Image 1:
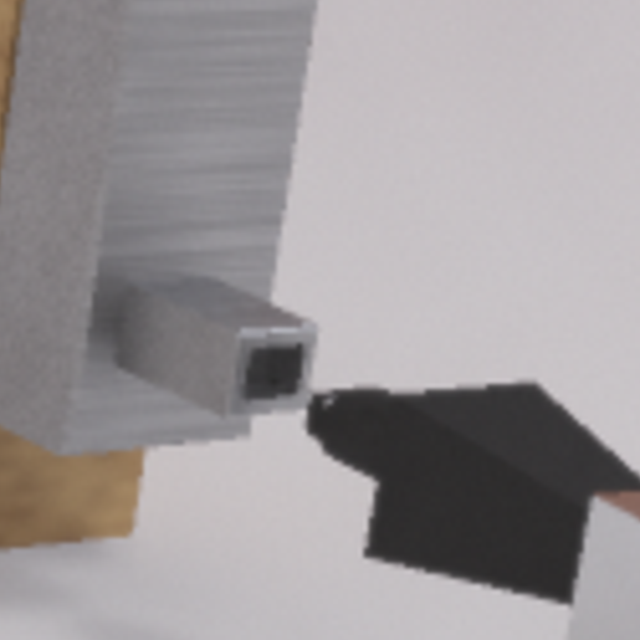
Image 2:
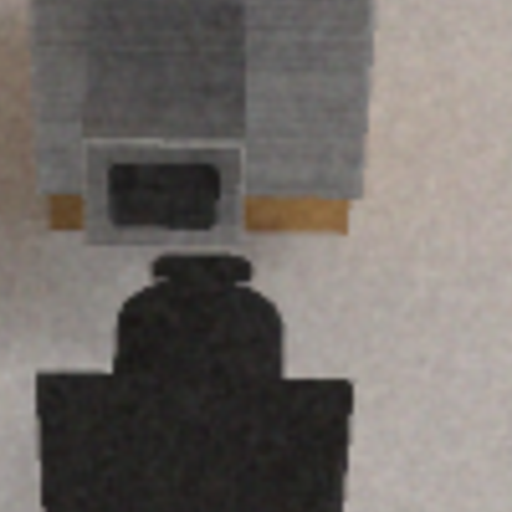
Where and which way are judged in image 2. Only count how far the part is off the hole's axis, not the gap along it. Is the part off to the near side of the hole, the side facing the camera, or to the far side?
far
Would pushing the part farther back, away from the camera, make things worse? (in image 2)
Yes
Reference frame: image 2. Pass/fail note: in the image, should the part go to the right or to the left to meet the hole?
To the left
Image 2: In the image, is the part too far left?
No
